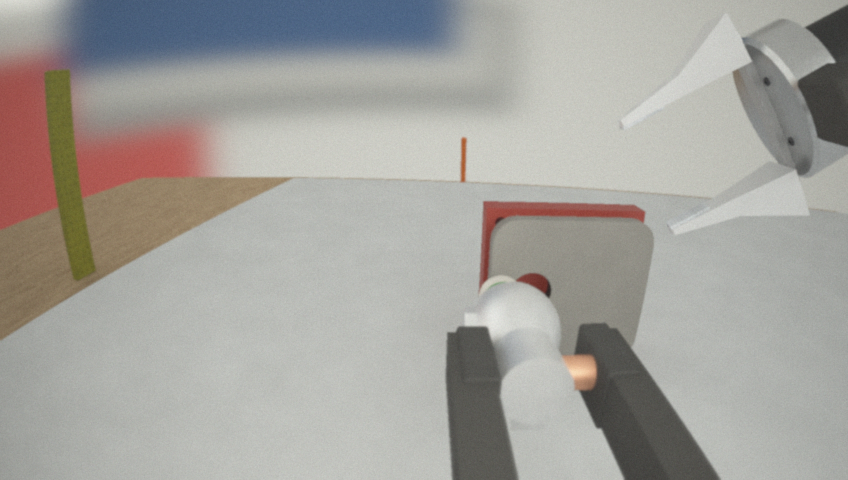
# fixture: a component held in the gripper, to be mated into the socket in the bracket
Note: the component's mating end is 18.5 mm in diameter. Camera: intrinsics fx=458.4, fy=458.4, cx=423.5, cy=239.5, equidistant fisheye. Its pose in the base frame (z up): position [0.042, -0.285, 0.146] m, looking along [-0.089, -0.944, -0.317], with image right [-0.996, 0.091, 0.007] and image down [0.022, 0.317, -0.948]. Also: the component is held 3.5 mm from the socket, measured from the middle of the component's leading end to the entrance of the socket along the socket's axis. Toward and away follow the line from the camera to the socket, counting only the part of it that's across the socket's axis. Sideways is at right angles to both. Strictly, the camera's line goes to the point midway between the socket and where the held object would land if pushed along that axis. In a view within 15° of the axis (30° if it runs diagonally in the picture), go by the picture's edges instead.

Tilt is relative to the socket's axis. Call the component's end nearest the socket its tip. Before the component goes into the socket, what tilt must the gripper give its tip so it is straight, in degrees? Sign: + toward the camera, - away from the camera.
+7°
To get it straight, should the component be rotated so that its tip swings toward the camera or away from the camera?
Toward the camera
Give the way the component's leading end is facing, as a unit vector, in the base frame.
[-0.13, -0.98, -0.12]
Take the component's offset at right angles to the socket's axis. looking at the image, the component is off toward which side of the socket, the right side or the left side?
the left side
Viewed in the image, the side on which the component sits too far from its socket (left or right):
Left
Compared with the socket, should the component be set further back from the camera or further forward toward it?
Further back
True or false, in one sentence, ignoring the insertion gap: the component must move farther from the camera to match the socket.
True, it must move farther from the camera.
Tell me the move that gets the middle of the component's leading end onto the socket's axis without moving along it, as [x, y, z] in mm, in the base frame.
[-14.3, 1.3, -0.3]
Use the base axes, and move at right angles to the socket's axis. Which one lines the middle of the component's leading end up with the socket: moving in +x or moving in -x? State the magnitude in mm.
-x, 14 mm
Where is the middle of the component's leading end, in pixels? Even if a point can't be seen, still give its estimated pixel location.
[500, 295]
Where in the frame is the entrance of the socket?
[531, 292]
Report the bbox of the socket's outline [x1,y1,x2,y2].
[510, 273, 551, 311]
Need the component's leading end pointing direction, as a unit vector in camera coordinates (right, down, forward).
[0.03, -0.20, 0.98]
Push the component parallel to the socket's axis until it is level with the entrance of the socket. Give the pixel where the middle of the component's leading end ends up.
[498, 292]
